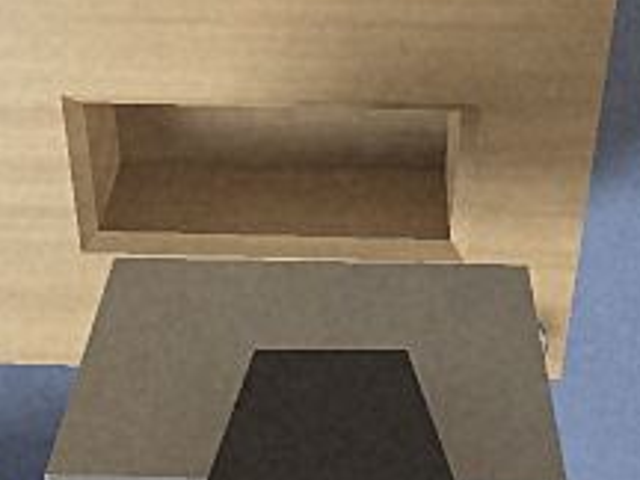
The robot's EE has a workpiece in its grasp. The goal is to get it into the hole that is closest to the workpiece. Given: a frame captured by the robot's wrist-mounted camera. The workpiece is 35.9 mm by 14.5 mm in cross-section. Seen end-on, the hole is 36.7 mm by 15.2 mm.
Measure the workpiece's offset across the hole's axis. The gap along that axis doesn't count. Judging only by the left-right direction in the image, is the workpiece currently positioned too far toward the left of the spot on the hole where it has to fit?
No
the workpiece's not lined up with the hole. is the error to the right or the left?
to the right
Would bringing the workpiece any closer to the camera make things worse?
No
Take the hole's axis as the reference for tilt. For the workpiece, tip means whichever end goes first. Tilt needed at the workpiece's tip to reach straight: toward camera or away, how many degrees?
Toward, 3°
